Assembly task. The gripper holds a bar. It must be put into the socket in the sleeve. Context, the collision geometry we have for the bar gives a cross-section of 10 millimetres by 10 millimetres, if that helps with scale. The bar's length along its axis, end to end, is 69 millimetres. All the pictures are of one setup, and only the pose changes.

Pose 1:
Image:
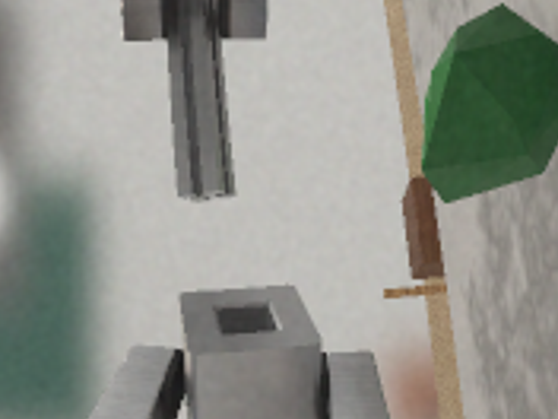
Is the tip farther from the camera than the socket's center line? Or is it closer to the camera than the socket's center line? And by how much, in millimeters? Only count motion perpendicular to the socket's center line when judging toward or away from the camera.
30.8 mm farther

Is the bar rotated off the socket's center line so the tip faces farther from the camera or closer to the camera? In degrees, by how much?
31° closer

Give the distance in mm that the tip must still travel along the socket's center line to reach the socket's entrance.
13.5 mm

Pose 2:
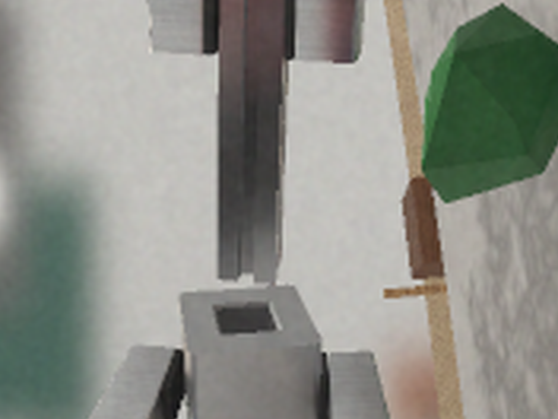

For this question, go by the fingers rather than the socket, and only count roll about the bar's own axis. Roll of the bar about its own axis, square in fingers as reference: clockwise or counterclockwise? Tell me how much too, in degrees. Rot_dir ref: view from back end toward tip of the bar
6° counterclockwise

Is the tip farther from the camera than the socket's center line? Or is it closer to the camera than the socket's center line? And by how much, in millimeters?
6.5 mm closer

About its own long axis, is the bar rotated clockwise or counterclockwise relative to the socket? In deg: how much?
18° clockwise

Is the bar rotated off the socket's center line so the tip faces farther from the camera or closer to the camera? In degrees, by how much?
3° farther

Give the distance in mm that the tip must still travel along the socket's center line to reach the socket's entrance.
13.9 mm

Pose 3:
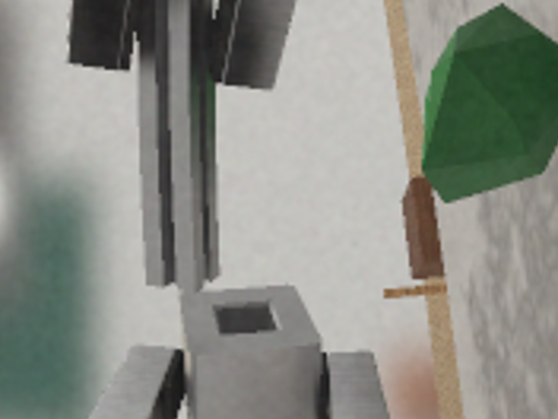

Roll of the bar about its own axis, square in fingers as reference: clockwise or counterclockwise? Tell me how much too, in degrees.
33° clockwise

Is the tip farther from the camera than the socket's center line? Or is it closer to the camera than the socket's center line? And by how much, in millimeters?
2.3 mm closer

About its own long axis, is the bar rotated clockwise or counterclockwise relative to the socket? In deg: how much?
32° clockwise

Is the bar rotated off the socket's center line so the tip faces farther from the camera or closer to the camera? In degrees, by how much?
7° closer

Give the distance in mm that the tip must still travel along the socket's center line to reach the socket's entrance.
9.5 mm

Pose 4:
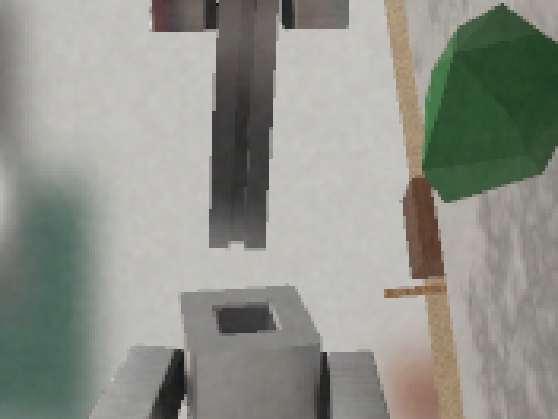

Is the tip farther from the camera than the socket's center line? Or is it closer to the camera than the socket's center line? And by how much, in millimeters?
0.4 mm farther

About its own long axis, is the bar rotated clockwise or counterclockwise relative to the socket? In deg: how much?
7° clockwise

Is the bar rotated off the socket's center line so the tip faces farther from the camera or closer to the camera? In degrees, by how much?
0°

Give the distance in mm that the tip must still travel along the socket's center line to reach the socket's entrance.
16.9 mm

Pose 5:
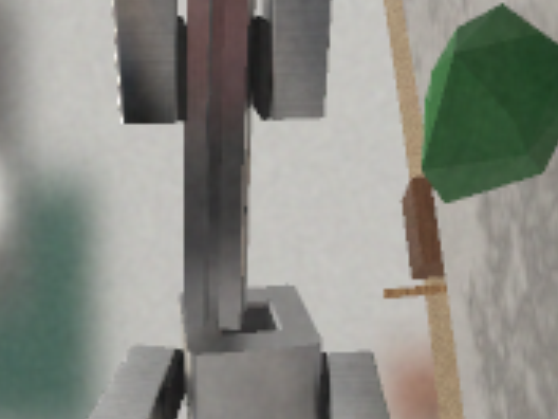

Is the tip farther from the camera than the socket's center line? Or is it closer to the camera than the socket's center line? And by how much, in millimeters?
2.6 mm closer

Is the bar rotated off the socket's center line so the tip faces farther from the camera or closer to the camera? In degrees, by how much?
0°

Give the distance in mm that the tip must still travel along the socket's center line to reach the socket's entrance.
2.3 mm
